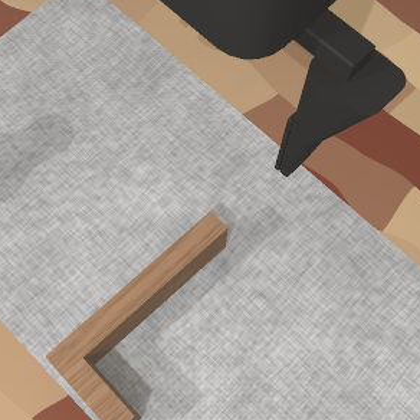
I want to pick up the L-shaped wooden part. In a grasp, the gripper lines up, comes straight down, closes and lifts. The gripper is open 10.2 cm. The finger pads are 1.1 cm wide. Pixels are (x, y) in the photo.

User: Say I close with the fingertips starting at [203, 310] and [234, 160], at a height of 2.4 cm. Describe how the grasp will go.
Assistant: It slips out as the fingers close.
